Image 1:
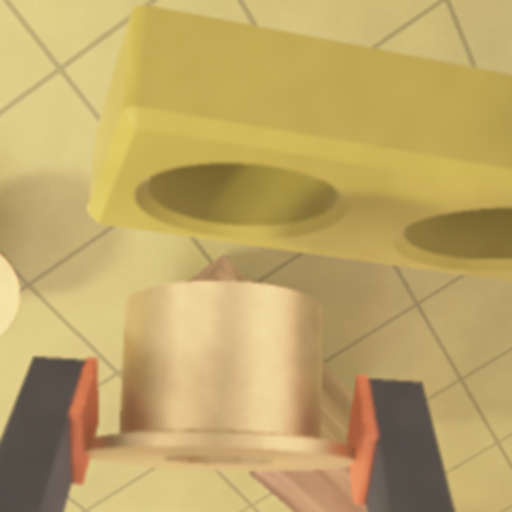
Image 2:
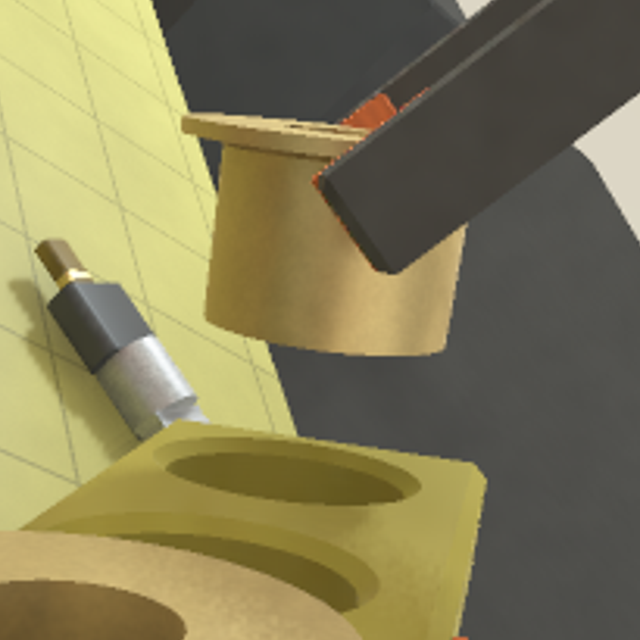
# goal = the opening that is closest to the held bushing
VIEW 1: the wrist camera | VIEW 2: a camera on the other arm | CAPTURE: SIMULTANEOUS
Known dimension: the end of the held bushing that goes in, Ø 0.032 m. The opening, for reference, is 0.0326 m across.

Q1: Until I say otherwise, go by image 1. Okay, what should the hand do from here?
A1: Swing the held bushing's back end 2° left, pivoting on its leading end. Shift the held bushing 1.8 mm right and 2.7 mm away from the camera. Then guide it straight in.
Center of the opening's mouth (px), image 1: [240, 205]
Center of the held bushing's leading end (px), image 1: [223, 307]
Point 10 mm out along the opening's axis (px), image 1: [237, 261]
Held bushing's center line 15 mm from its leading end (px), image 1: [220, 398]
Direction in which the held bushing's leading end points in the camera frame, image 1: [0.03, -0.98, 0.19]
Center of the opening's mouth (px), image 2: [286, 468]
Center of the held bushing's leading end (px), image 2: [323, 329]
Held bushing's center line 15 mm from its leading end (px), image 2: [340, 213]
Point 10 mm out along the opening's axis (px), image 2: [295, 395]
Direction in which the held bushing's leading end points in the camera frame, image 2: [-0.10, 0.93, 0.35]
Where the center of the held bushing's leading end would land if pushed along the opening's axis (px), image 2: [305, 467]
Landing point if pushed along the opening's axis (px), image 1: [230, 198]
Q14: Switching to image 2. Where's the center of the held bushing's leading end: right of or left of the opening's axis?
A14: Right
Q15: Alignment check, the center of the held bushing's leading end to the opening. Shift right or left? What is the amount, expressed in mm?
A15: 2.5 mm left
